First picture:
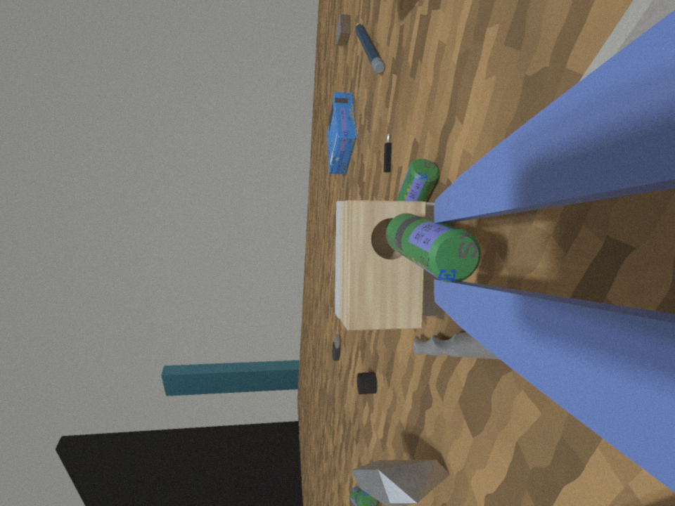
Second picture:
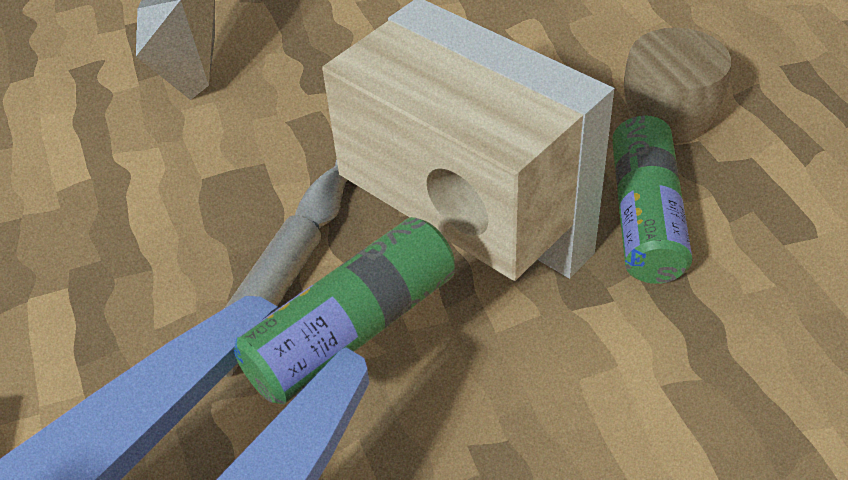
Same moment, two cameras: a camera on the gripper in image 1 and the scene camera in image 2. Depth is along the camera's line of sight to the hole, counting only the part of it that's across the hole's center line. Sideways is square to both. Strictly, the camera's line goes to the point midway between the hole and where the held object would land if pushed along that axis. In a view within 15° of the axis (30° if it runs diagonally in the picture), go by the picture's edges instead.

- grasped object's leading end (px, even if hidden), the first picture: (404, 232)
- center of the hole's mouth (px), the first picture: (391, 238)
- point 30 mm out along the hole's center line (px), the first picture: (417, 244)
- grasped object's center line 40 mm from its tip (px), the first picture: (449, 253)
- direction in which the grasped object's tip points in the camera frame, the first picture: [-0.15, -0.19, 0.97]
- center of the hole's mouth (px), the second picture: (456, 202)
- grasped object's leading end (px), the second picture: (433, 245)
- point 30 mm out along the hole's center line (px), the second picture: (357, 289)
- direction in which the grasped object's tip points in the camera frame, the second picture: [0.73, -0.53, 0.43]
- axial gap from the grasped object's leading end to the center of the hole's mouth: 11 mm
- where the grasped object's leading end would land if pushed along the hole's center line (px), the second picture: (468, 214)
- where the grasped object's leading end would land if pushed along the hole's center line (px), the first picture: (395, 231)
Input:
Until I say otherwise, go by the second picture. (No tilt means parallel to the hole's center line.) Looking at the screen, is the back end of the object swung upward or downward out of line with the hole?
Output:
upward
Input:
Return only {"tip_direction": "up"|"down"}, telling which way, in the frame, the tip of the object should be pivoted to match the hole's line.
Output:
{"tip_direction": "up"}
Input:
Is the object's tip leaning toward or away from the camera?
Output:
It's leaning toward the camera.
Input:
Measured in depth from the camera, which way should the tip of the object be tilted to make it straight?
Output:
Away from the camera
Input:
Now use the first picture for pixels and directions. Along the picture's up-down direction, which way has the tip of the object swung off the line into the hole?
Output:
Upward
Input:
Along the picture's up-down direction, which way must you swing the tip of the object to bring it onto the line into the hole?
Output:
Downward
